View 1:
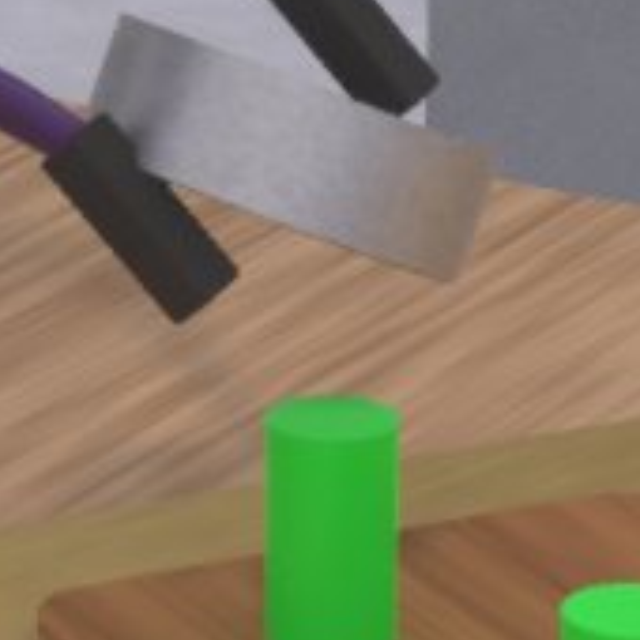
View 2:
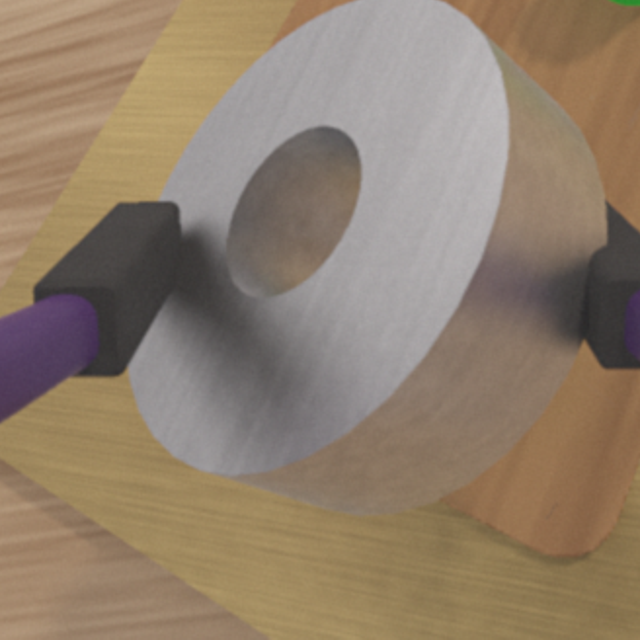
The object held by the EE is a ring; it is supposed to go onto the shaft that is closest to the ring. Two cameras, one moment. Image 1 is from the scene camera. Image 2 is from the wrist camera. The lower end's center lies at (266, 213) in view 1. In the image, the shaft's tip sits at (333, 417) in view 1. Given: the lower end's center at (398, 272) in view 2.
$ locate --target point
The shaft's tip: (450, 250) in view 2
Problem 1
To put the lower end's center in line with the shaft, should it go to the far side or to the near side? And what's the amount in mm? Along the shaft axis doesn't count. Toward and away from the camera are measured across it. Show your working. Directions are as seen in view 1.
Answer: View 1: lower end at (266, 213), shaft at (333, 417)
View 2: lower end at (398, 272), shaft at (450, 250)
Let g be the gap along the axis, d the offset away from view 1's camera, and s the offset to the right in view 1
s ≈ -8.6 mm
In view 1 it looks 25.4 mm out along the axis: 0.94 g + 0.34 d = 25.4
In view 2 it looks -6.3 mm across the axis (right is positive): -0.99 d - 0.13 s = -6.3
Solving: g = 24.3 mm, d = 7.5 mm
So: near side, 7.5 mm

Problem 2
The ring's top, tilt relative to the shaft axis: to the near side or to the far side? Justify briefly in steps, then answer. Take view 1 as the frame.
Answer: If it were straight, the ring would be seen about 72° from end-on
It's seen about 88° from end-on
Its top leans 88 - 72 = 16° to the far side, so its lower end points to the near side
So: far side
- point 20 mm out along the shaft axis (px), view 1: (334, 266)
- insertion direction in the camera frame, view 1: [-0.04, 0.90, 0.44]
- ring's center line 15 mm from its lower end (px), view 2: (305, 217)
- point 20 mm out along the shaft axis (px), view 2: (416, 193)
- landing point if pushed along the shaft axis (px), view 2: (444, 330)
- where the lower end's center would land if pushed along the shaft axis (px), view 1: (265, 396)
